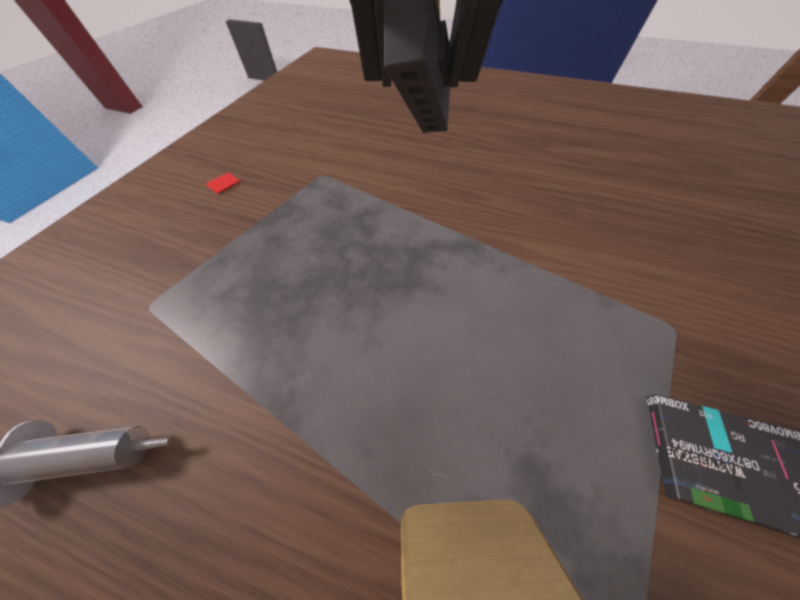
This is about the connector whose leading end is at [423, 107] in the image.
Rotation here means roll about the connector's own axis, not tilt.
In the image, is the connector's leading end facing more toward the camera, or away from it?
Toward
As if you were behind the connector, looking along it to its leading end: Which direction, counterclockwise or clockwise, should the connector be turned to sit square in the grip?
Counterclockwise
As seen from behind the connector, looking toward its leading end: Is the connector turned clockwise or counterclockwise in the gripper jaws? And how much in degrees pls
Clockwise, 15°
